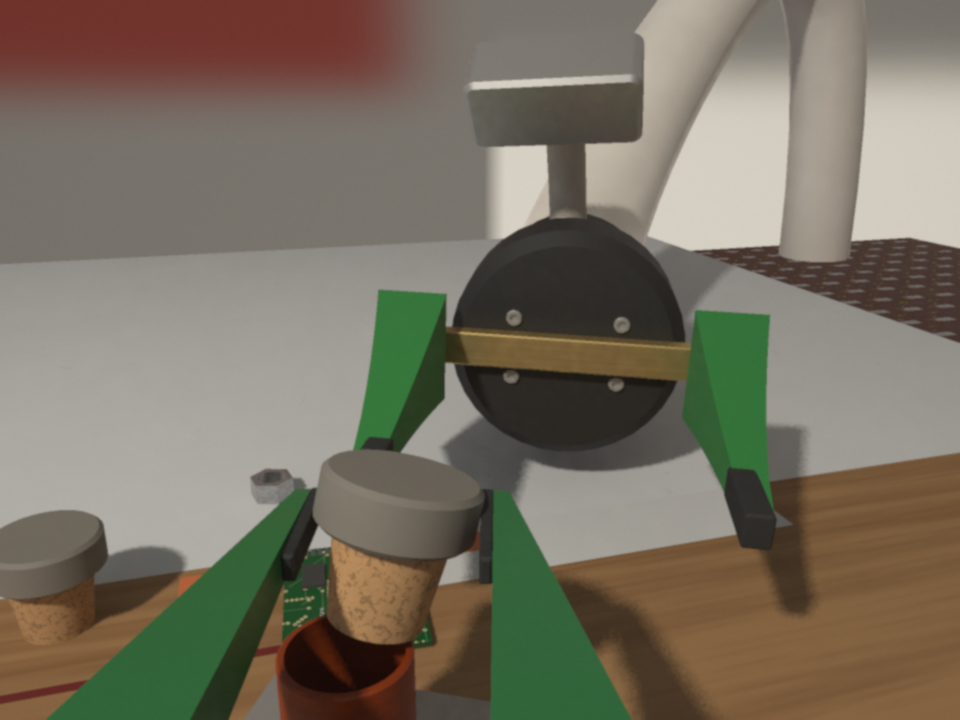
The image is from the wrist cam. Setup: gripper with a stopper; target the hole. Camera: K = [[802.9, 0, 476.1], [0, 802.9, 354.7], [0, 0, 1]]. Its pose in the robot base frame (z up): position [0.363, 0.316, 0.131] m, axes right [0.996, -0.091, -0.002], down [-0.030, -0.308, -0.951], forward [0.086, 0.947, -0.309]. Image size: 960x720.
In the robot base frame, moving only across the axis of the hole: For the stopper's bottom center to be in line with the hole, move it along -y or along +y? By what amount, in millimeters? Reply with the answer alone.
-y, 4.7 mm
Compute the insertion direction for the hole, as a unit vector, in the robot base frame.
[0.00, 0.00, -1.00]
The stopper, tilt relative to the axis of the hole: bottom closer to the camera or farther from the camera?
closer
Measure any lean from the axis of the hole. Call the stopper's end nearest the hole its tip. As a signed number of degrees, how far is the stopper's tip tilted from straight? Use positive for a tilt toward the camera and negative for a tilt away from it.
+8°
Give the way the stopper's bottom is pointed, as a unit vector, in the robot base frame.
[-0.22, -0.16, -0.96]
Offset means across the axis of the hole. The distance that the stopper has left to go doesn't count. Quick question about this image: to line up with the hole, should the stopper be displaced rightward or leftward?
It should be displaced leftward.
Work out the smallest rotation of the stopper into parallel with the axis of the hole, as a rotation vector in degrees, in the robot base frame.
[9, -13, 0]
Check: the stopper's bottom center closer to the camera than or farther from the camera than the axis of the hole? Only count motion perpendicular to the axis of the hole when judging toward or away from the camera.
farther
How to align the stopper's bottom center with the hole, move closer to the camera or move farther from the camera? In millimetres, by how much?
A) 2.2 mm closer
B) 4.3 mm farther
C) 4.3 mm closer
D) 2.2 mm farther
C
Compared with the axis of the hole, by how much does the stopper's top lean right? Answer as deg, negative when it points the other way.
14
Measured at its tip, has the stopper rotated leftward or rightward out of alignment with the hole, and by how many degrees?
Leftward, 14°
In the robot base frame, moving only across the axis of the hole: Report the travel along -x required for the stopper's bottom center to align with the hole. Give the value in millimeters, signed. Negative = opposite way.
5.0
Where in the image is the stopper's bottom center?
(375, 618)
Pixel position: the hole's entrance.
(345, 650)
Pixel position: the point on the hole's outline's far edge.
(344, 613)
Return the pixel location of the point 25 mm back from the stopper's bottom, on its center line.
(403, 480)
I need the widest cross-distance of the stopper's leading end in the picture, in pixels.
97 px
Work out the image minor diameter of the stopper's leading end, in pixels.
45 px
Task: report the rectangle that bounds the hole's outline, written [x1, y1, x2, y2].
[283, 613, 406, 693]
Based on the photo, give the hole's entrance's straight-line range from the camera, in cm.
14.5 cm
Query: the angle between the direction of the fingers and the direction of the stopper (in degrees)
101 degrees
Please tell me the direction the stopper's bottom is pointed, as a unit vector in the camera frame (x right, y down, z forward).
[-0.21, 0.97, 0.13]
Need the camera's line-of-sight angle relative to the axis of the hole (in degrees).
52 degrees
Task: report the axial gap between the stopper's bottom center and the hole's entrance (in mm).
2.5 mm
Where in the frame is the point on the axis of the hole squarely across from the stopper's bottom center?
(344, 638)
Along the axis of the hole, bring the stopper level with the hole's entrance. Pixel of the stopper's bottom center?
(376, 630)
